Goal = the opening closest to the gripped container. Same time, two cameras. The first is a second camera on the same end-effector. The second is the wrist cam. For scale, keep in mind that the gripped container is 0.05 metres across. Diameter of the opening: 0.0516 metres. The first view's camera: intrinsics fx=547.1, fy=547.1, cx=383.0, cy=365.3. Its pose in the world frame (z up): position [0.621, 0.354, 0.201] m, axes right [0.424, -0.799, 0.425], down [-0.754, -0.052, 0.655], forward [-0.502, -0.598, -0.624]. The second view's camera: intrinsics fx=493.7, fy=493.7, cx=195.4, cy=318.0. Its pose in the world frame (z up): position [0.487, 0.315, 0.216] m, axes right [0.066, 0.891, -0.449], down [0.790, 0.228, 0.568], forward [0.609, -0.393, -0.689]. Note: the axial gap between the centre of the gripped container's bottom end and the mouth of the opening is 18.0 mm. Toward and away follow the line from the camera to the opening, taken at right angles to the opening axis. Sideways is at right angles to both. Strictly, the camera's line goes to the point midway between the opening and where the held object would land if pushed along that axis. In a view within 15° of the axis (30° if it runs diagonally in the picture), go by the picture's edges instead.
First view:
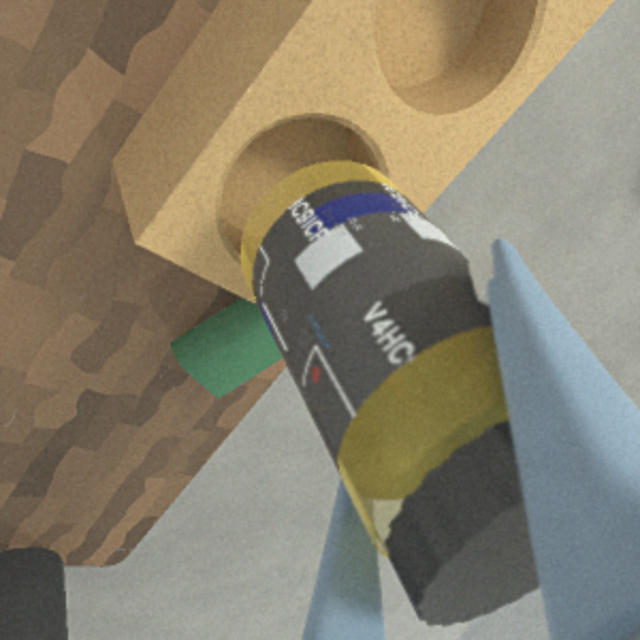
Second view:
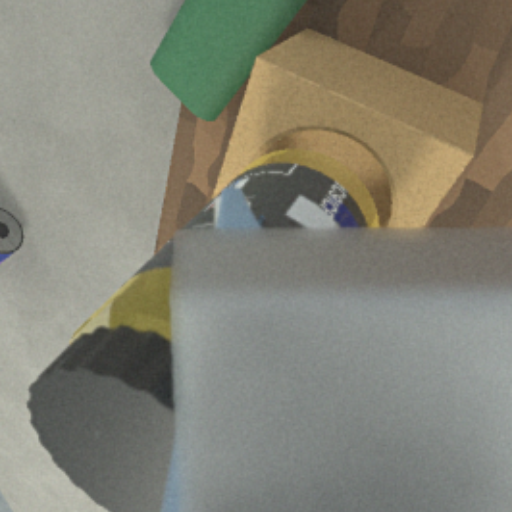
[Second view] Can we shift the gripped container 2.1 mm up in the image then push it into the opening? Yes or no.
No. That move goes the wrong way. Shift the gripped container 2.1 mm down in the image. Then guide it straight in.
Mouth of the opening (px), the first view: (308, 207)
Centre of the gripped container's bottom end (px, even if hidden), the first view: (325, 243)
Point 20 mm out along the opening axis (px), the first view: (332, 241)
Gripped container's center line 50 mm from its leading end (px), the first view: (404, 355)
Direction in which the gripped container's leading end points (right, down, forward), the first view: [-0.43, -0.65, 0.63]
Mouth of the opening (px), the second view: (313, 206)
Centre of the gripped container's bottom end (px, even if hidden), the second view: (299, 224)
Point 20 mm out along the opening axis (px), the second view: (295, 232)
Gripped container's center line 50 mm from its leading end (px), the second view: (239, 310)
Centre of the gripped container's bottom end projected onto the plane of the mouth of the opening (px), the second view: (315, 201)
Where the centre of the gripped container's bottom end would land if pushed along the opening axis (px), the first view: (304, 213)
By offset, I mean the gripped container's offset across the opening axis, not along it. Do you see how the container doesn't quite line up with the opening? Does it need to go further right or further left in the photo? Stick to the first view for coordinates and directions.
It needs to go further right.
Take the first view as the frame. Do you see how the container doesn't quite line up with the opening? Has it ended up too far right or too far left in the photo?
It's ended up too far left.
